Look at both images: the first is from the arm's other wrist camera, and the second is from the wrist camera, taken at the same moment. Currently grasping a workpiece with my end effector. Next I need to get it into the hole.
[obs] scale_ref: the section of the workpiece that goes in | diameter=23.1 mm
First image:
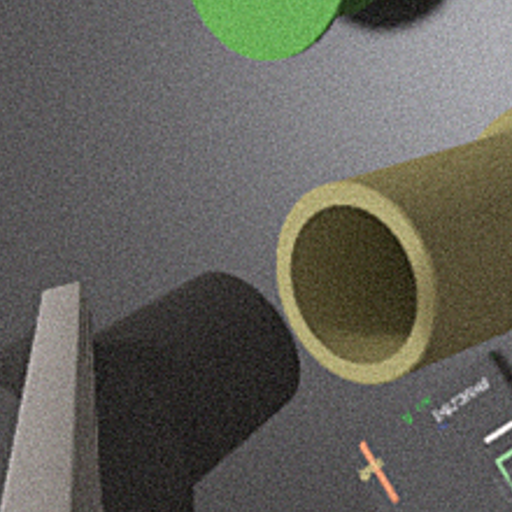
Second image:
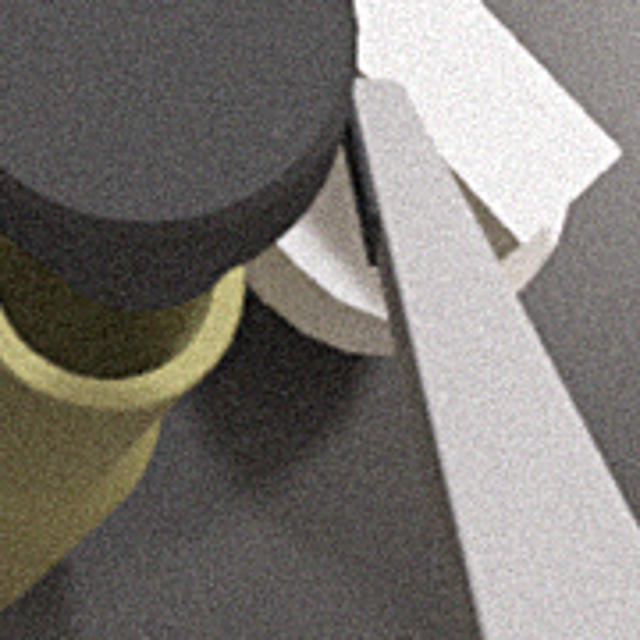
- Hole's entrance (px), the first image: [351, 285]
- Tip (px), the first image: [239, 341]
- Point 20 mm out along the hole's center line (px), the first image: [253, 320]
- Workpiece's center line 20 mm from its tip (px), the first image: [133, 415]
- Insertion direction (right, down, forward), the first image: [0.77, -0.27, 0.58]
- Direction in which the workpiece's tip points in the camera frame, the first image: [0.72, -0.48, 0.50]
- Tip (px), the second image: [142, 201]
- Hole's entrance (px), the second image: [103, 267]
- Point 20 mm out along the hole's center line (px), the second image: [149, 203]
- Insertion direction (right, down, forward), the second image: [-0.21, 0.40, 0.89]
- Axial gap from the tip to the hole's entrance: 24.1 mm
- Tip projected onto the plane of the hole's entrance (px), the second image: [87, 277]
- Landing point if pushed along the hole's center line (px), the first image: [358, 297]
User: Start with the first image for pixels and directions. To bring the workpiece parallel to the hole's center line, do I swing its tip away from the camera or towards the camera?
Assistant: Away
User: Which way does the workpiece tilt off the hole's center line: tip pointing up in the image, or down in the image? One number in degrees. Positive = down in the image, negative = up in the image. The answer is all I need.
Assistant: -12
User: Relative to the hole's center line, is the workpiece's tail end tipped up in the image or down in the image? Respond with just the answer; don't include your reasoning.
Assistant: Down
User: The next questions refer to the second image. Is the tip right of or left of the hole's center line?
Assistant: Left
